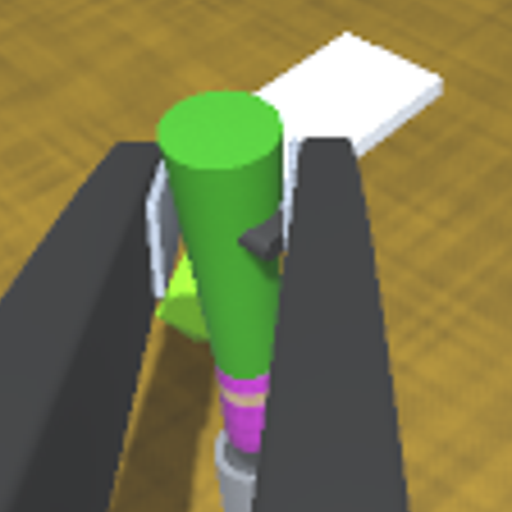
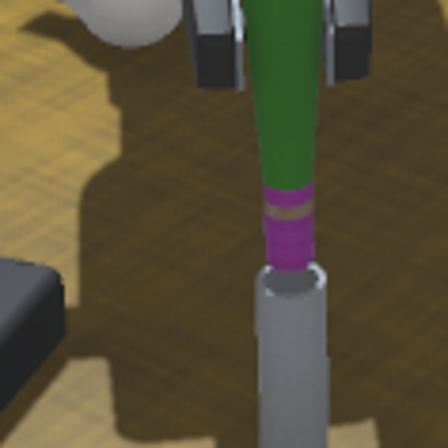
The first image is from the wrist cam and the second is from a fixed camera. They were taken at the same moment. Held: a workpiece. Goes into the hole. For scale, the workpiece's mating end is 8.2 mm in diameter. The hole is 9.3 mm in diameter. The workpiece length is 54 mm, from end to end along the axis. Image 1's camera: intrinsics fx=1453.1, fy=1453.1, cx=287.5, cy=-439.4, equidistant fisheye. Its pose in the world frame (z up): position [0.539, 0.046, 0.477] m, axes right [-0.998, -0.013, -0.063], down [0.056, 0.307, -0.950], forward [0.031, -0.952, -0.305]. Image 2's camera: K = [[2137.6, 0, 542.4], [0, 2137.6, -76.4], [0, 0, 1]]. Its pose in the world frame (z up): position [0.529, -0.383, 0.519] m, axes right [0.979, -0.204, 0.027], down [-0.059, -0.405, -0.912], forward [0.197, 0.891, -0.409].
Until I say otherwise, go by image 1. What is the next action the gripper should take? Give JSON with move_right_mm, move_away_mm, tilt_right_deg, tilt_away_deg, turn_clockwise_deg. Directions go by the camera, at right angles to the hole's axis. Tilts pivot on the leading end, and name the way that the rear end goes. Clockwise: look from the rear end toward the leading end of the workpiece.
{"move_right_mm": -0.1, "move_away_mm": -0.1, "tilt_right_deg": 0, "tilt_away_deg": 0, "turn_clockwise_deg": 0}
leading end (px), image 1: (256, 430)
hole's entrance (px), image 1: (258, 448)
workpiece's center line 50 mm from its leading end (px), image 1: (223, 156)
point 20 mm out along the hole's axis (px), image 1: (246, 355)
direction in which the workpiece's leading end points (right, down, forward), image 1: [0.06, 0.95, 0.30]
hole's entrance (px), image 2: (290, 279)
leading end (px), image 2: (290, 259)
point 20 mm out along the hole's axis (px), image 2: (288, 176)
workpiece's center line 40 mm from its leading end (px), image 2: (284, 47)
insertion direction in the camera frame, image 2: [-0.03, 0.91, 0.41]
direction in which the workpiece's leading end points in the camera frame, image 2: [-0.03, 0.91, 0.41]
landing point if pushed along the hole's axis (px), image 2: (290, 279)
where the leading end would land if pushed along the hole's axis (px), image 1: (259, 448)
